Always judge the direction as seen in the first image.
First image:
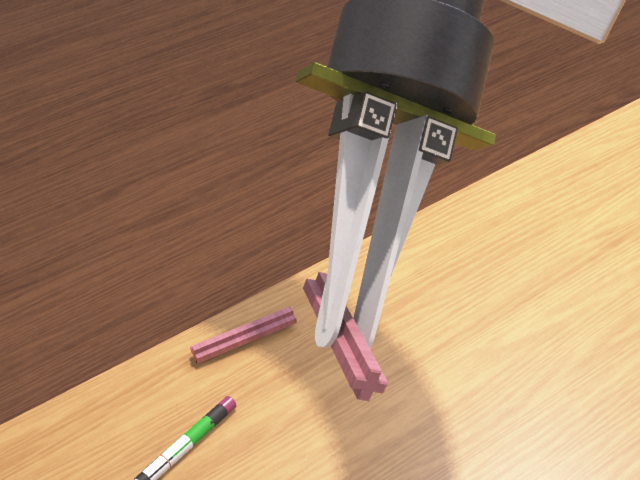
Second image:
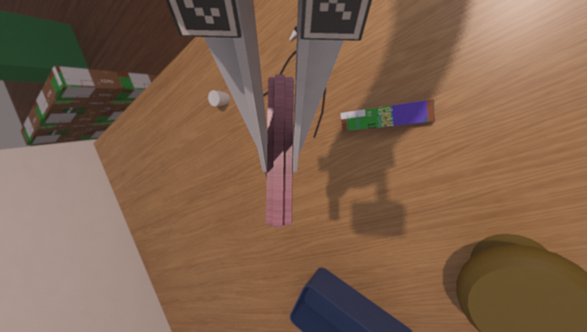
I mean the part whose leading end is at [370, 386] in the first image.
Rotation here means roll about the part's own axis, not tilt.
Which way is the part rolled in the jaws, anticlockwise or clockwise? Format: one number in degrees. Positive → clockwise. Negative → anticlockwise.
-4.8
